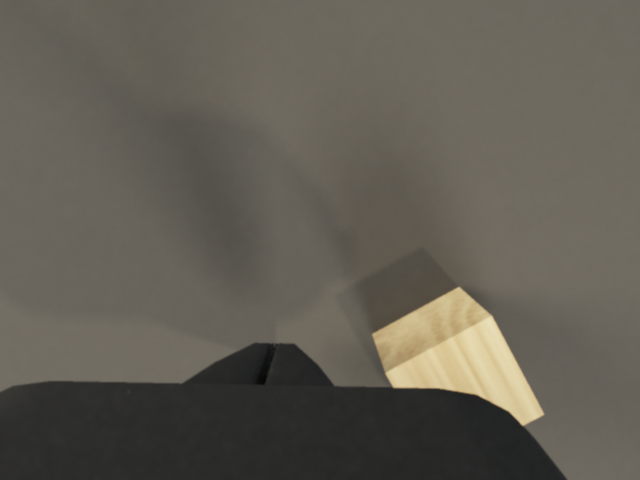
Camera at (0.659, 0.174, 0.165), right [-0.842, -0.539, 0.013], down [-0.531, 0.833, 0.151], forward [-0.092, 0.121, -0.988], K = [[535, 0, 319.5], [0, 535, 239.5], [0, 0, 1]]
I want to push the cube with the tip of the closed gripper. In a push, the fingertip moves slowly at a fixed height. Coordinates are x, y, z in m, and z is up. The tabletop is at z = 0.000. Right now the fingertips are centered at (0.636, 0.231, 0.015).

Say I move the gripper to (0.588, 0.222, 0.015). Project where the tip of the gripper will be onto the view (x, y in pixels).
(425, 422)

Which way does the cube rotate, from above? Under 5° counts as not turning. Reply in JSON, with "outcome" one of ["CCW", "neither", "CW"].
{"outcome": "CCW"}
